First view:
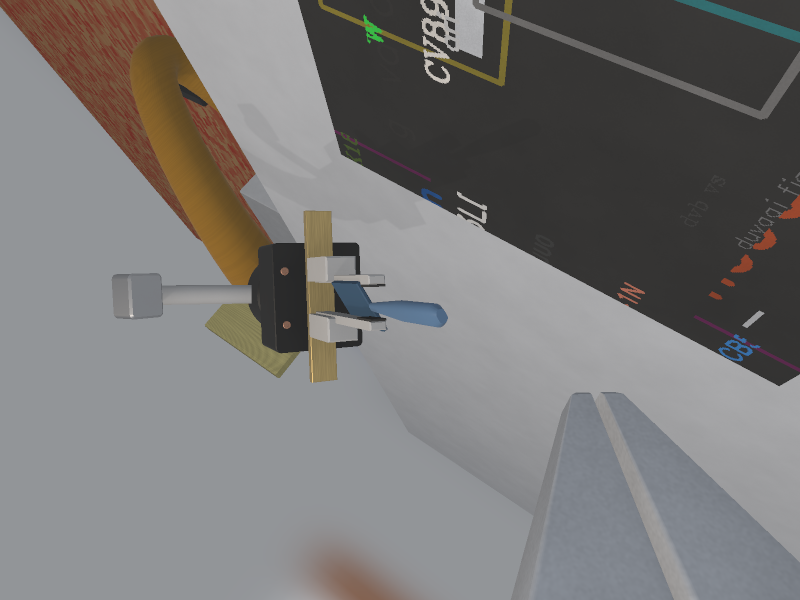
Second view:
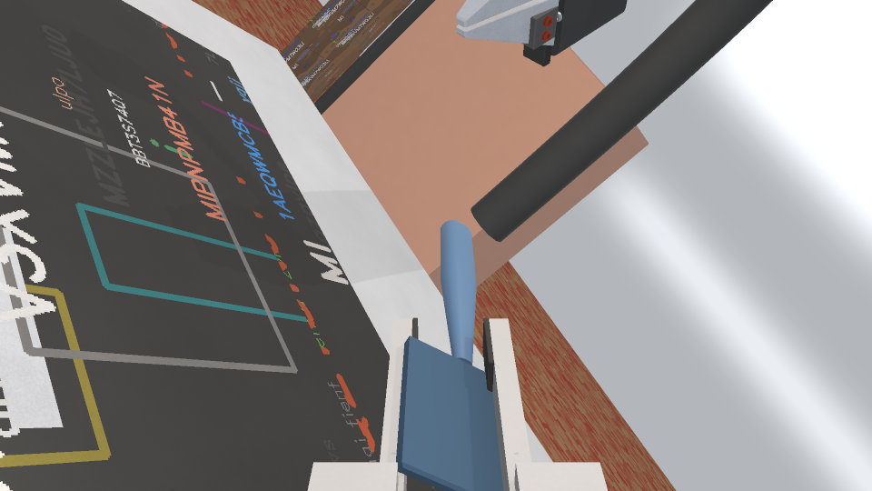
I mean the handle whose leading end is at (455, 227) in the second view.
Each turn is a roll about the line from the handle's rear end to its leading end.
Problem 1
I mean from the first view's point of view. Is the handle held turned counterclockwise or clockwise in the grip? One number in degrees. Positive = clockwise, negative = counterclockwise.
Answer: -30

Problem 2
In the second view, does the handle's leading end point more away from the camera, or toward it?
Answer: Away

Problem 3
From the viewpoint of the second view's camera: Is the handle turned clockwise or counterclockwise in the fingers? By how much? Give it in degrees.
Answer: Clockwise, 30 degrees
